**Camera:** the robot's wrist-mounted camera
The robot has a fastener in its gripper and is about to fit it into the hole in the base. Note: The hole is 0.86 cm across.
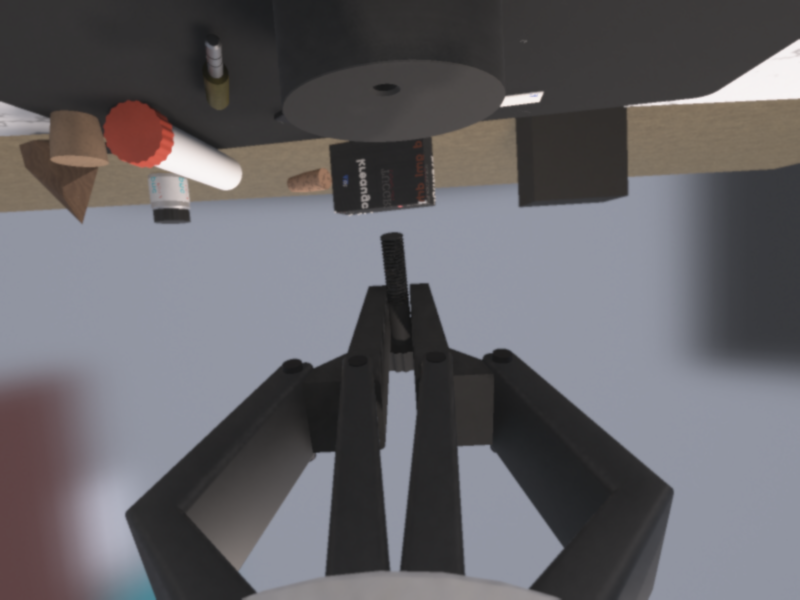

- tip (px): [391, 235]
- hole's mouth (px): [384, 90]
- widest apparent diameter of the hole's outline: 24 px
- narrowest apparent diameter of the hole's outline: 9 px
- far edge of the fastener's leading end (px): [391, 232]
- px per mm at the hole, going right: 2.8
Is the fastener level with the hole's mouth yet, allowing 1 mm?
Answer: no
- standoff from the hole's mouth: 51.7 mm
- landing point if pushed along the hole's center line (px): [380, 73]
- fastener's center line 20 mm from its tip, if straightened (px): [395, 295]
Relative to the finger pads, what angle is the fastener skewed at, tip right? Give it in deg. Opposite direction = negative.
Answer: -2
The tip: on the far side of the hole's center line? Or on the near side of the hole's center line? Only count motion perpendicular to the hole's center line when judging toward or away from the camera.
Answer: near side
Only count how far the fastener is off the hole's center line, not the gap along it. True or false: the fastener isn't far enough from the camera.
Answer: True
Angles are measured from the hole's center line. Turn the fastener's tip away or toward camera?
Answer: away
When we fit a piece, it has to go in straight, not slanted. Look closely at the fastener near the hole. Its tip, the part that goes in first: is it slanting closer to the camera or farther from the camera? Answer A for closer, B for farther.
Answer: A
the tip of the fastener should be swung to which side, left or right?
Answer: right
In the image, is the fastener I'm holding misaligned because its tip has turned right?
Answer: No
